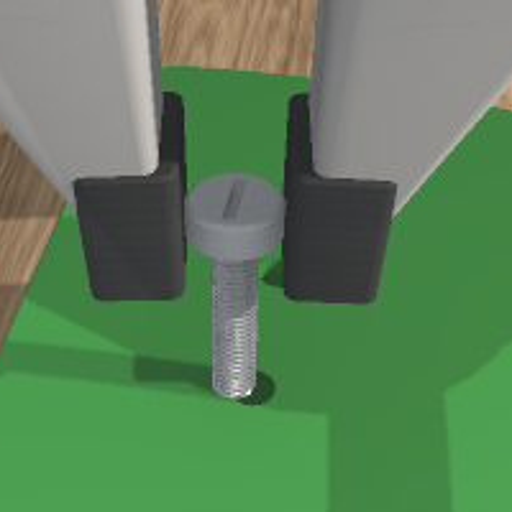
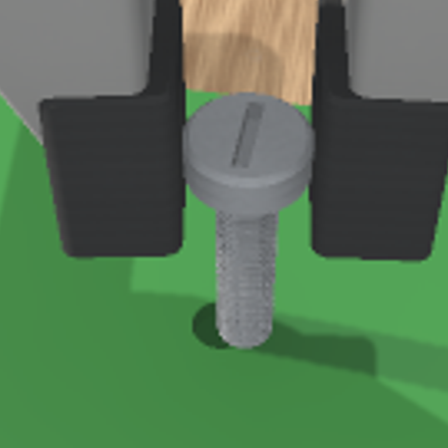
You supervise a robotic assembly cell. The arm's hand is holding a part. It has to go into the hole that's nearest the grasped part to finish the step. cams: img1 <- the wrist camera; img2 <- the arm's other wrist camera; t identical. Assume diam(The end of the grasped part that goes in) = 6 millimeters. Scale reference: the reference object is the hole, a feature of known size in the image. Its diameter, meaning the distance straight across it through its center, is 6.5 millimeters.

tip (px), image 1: (233, 384)
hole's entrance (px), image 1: (252, 387)
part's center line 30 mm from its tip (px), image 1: (234, 216)
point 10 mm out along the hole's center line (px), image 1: (253, 340)
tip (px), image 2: (245, 326)
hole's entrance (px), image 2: (221, 324)
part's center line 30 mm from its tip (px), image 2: (247, 153)
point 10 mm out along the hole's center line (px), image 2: (221, 271)
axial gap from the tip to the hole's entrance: 0.3 mm
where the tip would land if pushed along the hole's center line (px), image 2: (244, 328)
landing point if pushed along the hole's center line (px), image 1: (233, 385)
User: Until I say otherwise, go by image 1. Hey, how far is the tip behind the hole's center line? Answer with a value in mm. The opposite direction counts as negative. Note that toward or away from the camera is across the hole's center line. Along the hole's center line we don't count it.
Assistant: 0.4
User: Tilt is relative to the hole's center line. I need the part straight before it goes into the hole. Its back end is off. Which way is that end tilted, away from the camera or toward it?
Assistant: Away from the camera.
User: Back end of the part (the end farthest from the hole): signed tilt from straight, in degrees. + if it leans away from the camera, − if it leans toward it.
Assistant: 2°
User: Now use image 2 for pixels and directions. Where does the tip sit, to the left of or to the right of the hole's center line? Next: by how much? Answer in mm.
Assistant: right, 2.5 mm
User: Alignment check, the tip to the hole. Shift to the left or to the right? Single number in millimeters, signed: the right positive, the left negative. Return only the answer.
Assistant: -2.5
